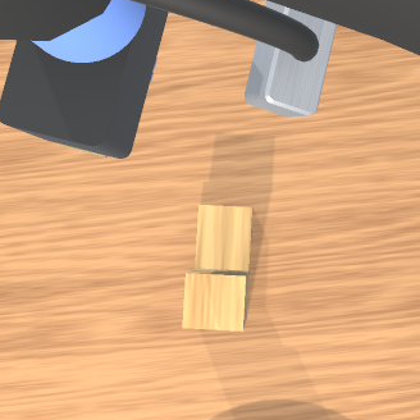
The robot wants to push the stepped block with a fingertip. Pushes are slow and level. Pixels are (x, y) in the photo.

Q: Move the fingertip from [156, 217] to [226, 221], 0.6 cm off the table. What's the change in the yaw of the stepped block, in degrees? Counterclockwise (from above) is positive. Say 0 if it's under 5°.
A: -30
